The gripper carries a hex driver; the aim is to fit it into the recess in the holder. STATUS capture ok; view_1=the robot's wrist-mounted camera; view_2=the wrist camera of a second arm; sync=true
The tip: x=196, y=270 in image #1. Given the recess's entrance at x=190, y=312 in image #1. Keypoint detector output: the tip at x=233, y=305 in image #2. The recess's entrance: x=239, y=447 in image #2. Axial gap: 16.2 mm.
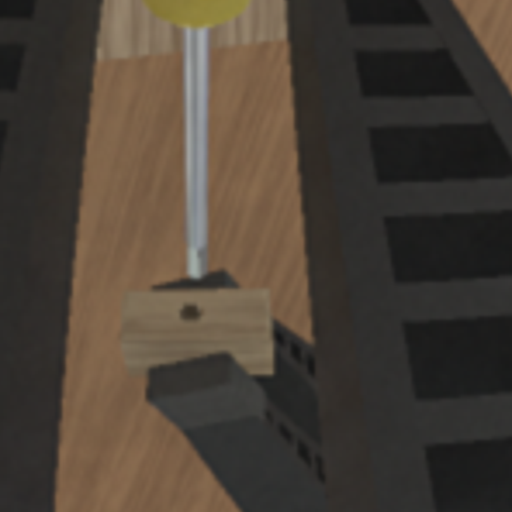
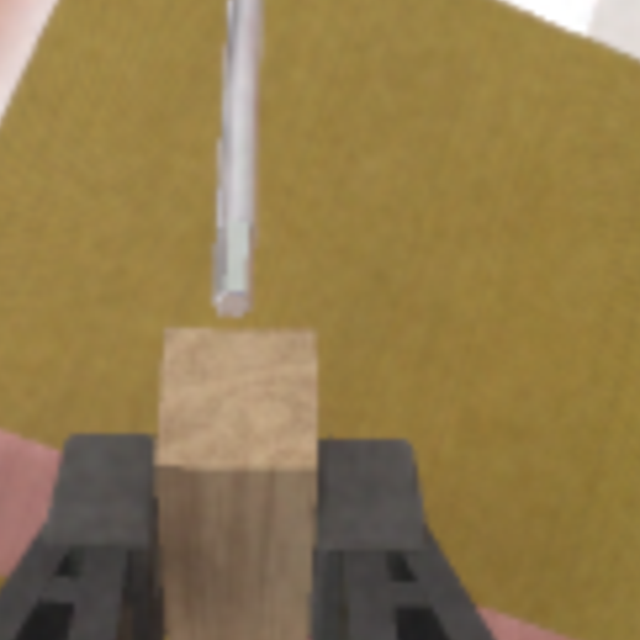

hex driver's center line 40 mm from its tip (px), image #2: x=243, y=49
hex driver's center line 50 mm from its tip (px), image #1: x=195, y=89
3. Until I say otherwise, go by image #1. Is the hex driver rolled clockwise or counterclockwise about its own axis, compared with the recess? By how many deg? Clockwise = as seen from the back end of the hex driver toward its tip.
Hard to tell from this view: probably between 55 degrees clockwise and 15 degrees clockwise. I'd look again from closer, or from another side.
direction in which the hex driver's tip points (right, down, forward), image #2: [0.03, 0.79, -0.62]
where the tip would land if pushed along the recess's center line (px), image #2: x=229, y=430
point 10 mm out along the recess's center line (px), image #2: x=241, y=368
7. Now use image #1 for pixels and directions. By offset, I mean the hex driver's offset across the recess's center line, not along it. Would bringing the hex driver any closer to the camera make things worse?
Yes
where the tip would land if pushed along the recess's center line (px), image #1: x=202, y=315
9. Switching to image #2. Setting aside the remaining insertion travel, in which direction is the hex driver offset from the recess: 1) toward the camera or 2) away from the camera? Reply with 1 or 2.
1
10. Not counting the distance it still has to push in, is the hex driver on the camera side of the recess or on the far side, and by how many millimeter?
On the camera side, 2 mm.
